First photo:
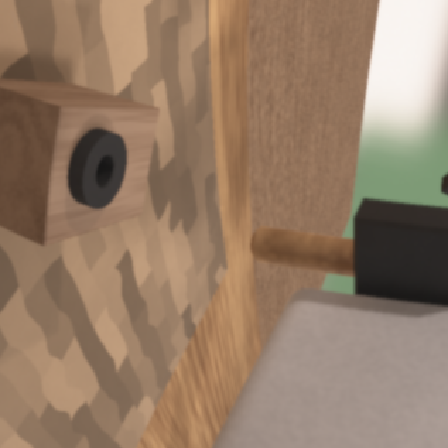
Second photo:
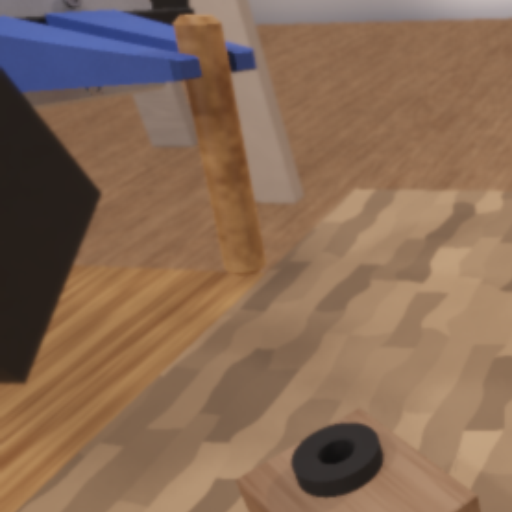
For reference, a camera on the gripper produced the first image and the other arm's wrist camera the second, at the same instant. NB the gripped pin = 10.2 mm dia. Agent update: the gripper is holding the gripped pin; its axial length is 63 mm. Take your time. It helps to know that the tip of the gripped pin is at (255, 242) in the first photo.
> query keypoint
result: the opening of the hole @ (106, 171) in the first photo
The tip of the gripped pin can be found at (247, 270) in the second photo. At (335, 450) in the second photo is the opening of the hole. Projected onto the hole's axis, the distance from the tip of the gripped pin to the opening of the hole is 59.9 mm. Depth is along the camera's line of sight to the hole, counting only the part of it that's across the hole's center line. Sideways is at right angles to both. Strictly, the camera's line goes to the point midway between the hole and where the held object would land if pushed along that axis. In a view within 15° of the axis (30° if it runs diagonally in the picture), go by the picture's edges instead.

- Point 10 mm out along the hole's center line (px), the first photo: (130, 179)
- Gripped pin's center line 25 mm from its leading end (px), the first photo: (341, 256)
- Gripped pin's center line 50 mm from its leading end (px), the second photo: (207, 75)
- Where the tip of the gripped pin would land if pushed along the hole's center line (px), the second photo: (306, 440)
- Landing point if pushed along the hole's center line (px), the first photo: (84, 185)

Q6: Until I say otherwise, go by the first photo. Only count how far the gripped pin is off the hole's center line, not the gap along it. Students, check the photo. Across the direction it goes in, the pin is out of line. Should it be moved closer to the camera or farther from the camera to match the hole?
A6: Farther

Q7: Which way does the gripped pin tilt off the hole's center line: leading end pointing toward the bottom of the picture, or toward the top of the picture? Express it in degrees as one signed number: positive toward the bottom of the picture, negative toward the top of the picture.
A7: 7.1

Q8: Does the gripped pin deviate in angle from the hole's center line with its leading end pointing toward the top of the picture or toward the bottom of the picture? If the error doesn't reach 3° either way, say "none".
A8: Down

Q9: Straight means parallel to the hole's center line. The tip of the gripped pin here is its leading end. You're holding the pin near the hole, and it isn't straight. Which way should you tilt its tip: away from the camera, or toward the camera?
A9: toward

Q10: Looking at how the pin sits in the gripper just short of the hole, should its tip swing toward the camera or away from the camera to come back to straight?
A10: Its tip should swing 4.7° toward the camera.

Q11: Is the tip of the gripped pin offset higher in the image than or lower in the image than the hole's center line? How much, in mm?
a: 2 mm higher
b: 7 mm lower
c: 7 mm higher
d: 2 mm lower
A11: b
